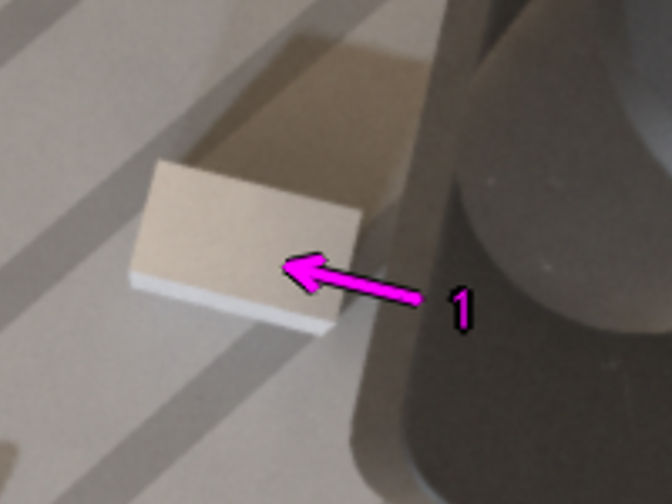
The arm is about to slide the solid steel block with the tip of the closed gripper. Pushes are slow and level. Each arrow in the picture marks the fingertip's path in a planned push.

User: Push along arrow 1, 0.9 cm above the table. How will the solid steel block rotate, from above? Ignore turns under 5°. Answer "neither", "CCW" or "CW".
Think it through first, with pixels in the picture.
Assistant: The push goes from (416, 299) to (290, 266).
In the picture, it goes mostly left.
The center of mass is at (242, 250). Projected to the push's height, it's at (240, 254).
The push's line passes through the center of mass.
Pushing left, through the center of mass, slides it with almost no turn.
Answer: neither
